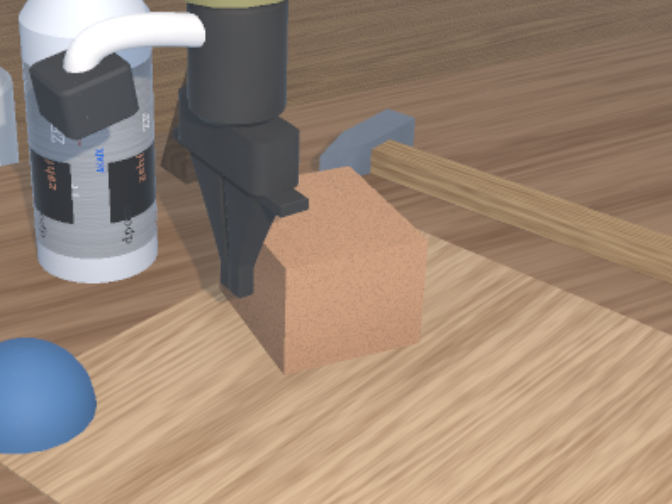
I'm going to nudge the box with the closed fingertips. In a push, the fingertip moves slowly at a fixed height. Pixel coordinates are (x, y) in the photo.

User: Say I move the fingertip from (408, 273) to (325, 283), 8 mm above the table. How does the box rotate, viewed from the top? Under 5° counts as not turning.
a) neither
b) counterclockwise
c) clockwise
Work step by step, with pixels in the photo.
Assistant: In the photo, it goes mostly left.
The center of mass is at (318, 265). Projected to the push's height, it's at (316, 302).
The push's line passes above the center of mass.
Pushing left, above the center of mass, turns it counterclockwise.
Answer: b
